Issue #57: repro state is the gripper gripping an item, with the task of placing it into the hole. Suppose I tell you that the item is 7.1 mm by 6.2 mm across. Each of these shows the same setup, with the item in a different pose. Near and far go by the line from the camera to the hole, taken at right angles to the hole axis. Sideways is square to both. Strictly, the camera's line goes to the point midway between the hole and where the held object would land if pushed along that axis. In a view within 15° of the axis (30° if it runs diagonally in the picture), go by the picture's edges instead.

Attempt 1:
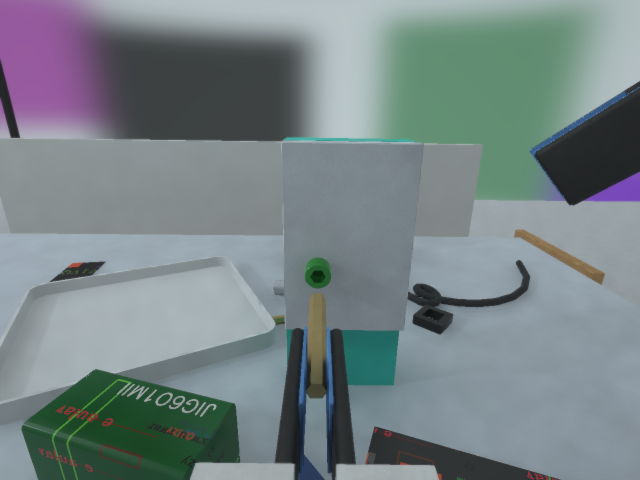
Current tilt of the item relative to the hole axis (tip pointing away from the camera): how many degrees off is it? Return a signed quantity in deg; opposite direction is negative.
0

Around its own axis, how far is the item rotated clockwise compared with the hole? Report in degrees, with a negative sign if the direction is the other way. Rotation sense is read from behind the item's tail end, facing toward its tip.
0

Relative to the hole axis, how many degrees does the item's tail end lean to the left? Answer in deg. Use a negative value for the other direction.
0
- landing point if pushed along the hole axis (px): x=317, y=276
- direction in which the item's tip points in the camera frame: [0.00, -0.33, 0.94]
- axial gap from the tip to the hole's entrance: 23 mm

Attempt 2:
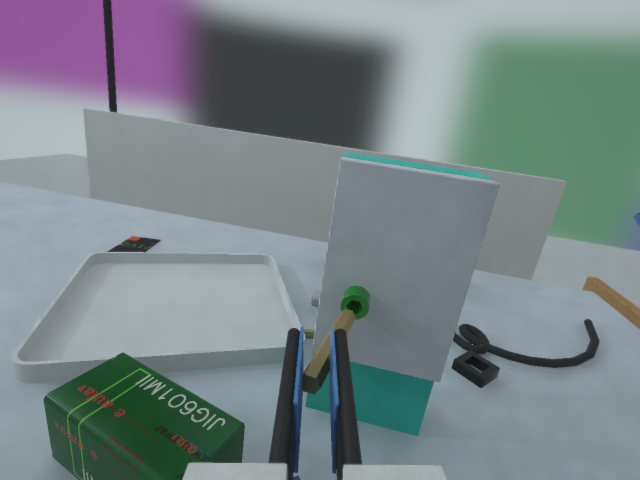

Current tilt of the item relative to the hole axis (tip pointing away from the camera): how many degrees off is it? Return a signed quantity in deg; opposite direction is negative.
8

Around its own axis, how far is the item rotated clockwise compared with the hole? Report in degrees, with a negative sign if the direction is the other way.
-1

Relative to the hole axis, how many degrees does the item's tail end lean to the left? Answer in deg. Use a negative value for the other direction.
6
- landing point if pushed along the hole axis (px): x=350, y=306
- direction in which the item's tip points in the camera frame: [0.27, -0.15, 0.95]
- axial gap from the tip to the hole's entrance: 9 mm

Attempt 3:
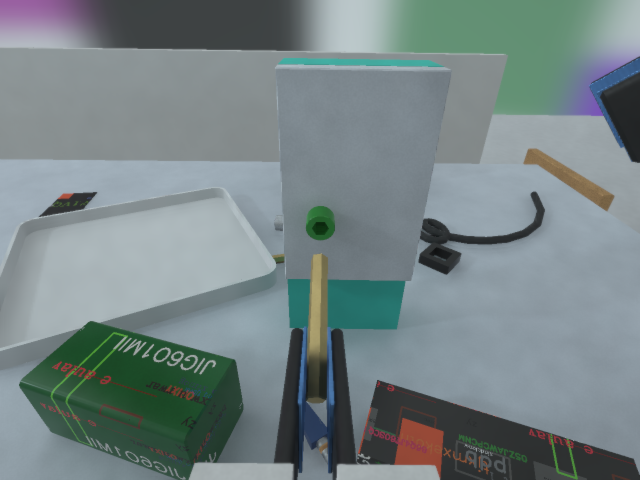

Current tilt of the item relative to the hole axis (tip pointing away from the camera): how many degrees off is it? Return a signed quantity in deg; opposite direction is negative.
-16

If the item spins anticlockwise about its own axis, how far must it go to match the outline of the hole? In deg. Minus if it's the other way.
-16

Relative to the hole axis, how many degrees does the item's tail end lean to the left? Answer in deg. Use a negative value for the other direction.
0
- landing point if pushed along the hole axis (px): x=319, y=233
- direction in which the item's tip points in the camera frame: [0.02, -0.74, 0.67]
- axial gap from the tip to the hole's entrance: 19 mm

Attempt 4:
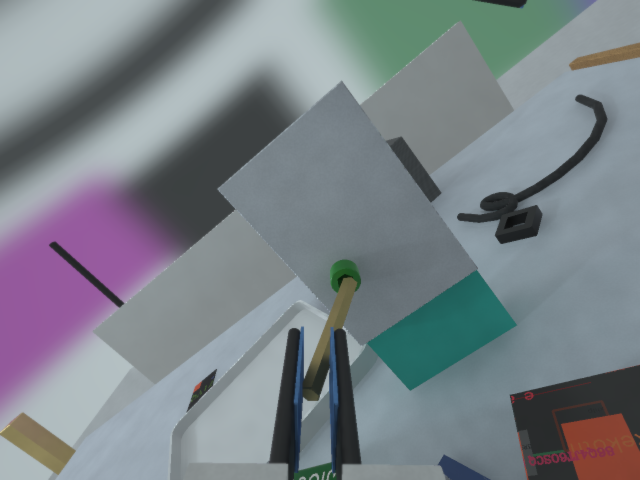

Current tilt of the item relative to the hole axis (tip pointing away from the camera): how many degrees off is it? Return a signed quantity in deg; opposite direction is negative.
-9

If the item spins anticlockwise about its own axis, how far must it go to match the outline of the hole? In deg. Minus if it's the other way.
21

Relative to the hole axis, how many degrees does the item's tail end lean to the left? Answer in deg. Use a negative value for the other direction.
18
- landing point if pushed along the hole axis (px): x=349, y=280
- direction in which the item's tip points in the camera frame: [0.28, -0.50, 0.82]
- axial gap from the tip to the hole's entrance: 2 mm

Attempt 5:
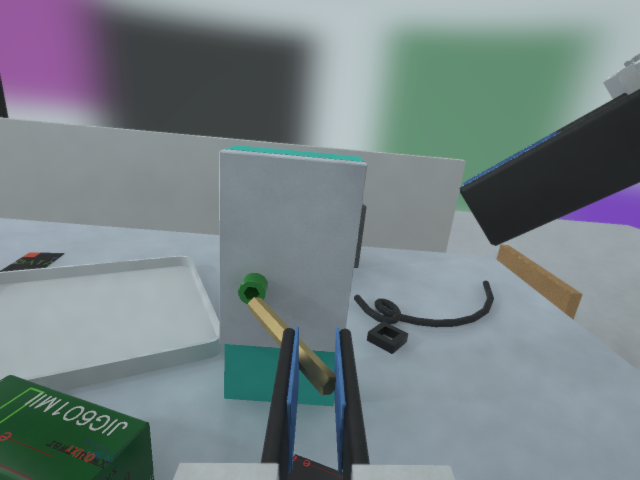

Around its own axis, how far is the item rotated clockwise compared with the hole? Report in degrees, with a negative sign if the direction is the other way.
19

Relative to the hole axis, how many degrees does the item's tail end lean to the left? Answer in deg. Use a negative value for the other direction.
-31
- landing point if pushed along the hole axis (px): x=262, y=282
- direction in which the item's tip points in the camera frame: [-0.55, -0.30, 0.78]
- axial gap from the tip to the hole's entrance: 21 mm

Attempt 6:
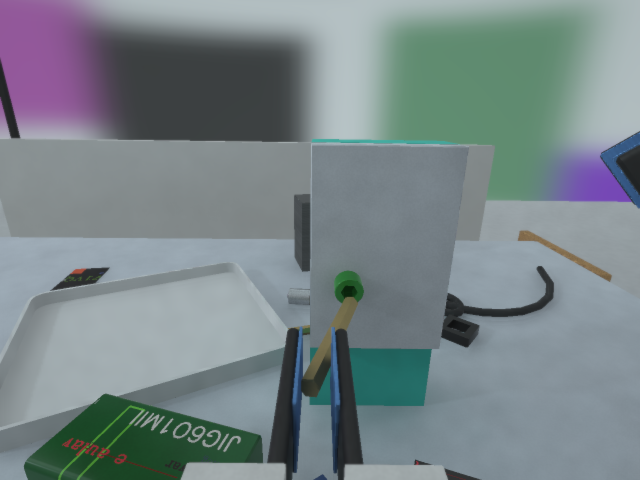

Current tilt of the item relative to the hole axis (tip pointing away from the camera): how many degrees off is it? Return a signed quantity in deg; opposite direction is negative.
5

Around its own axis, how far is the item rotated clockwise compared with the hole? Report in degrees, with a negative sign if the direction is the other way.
-11

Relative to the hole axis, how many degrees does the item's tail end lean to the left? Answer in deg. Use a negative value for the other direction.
17
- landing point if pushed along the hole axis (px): x=349, y=294
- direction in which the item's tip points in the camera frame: [0.30, -0.29, 0.91]
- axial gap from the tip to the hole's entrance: 8 mm

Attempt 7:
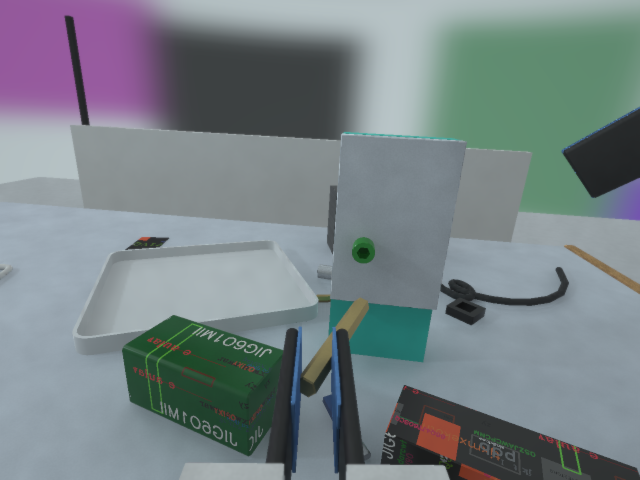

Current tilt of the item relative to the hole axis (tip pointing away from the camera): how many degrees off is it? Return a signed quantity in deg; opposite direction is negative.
1

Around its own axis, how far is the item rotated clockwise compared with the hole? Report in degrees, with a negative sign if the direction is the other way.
13

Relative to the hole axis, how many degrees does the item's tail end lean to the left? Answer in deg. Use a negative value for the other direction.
17
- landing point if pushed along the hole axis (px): x=363, y=257
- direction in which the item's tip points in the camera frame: [0.40, -0.28, 0.87]
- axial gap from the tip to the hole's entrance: 57 mm

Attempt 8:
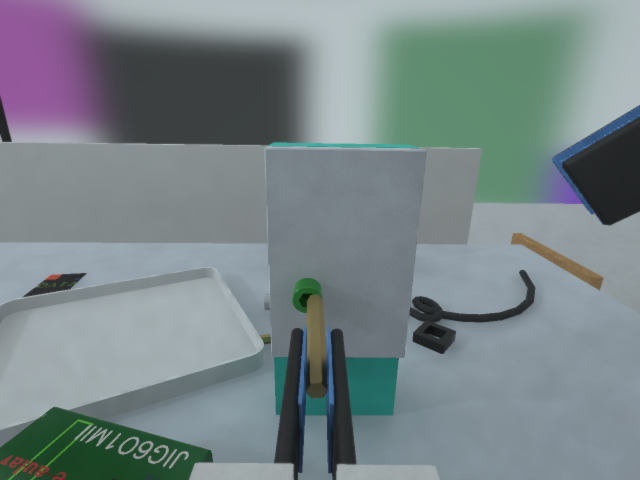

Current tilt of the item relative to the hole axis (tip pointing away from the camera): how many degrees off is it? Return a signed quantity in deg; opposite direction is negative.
1

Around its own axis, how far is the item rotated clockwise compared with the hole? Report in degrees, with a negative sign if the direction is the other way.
-4

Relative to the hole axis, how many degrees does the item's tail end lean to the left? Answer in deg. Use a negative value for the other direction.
-1
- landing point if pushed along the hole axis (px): x=314, y=300
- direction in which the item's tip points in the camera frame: [-0.02, -0.31, 0.95]
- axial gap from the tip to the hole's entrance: 0 mm
